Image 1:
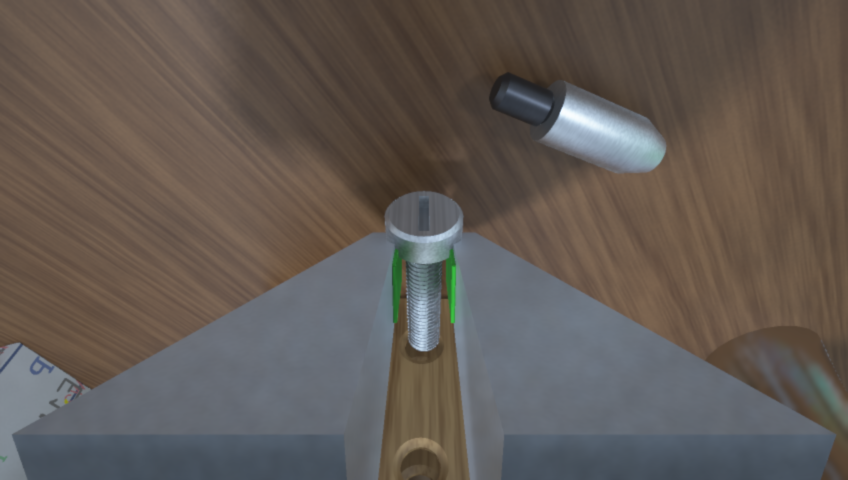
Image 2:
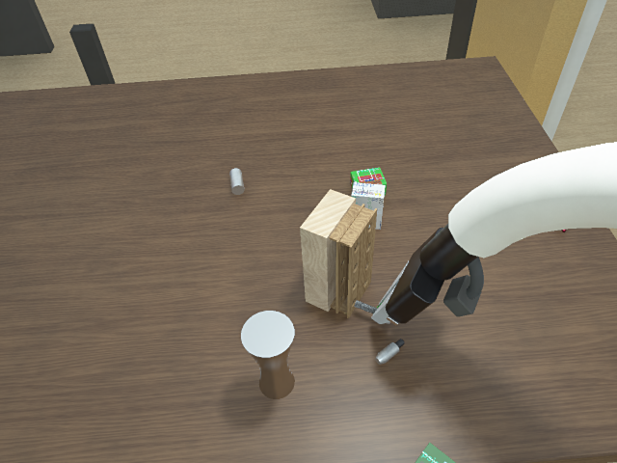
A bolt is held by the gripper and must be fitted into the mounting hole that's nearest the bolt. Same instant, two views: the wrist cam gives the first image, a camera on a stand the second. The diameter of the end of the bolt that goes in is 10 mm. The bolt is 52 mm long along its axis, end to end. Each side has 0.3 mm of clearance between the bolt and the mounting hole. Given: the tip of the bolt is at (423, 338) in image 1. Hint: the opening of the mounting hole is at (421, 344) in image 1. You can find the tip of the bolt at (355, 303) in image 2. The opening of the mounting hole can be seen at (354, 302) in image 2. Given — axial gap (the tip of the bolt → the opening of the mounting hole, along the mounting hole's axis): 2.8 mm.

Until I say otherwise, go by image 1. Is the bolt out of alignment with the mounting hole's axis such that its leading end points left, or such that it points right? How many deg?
1 degree right
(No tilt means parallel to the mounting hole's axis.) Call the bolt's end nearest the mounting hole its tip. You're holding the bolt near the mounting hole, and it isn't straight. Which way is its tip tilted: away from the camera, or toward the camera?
away
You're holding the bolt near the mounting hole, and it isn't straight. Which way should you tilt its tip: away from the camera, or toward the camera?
toward
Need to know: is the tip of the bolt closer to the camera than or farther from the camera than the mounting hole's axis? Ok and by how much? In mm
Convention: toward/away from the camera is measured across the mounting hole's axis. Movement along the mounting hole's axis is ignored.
0.3 mm farther
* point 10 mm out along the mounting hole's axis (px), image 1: (421, 324)
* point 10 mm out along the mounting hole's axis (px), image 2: (360, 305)
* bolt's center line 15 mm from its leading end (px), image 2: (365, 307)
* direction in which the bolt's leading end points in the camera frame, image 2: [-0.87, -0.30, 0.38]
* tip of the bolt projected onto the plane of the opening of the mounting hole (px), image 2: (353, 302)
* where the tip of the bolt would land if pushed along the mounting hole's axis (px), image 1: (423, 343)
